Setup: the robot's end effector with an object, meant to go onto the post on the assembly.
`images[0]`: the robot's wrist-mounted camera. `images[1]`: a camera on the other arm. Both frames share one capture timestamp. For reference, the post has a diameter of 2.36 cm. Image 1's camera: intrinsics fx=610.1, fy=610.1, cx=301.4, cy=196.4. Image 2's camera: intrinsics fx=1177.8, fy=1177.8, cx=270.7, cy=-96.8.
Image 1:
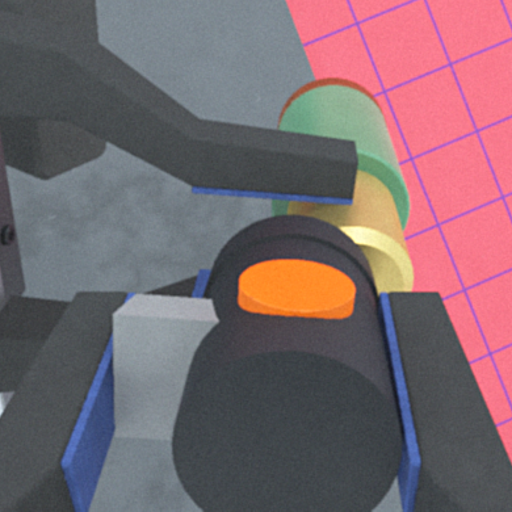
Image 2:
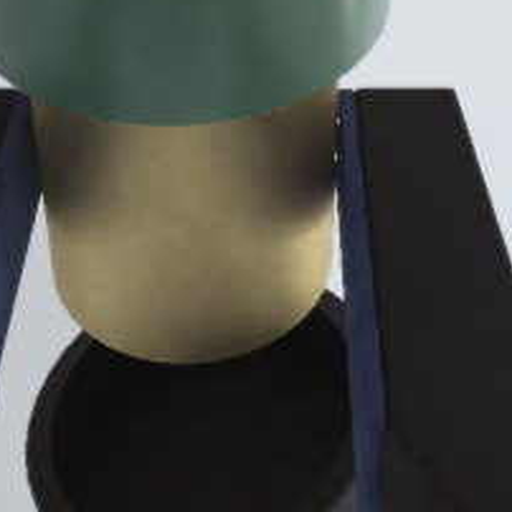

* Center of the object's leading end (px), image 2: (202,399)
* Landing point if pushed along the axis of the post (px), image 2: (200,367)
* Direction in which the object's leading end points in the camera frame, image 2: [-0.19, -0.86, -0.47]
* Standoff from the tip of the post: 3.8 mm
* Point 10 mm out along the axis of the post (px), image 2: (197,345)
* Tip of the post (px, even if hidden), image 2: (194,264)

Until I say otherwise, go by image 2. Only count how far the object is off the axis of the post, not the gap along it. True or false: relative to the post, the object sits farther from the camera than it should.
False

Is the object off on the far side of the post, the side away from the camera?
No
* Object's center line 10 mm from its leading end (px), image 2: (228,479)
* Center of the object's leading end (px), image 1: (291,292)
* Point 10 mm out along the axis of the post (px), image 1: (353,325)
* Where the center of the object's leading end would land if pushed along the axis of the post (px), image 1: (291,279)
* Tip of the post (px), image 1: (349,288)

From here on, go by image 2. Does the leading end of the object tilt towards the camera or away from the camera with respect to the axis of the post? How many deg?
1.8° away
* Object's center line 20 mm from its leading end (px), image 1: (289,356)

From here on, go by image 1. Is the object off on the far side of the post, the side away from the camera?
No

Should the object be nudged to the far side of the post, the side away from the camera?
Yes

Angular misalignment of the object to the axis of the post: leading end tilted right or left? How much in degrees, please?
0.7° left
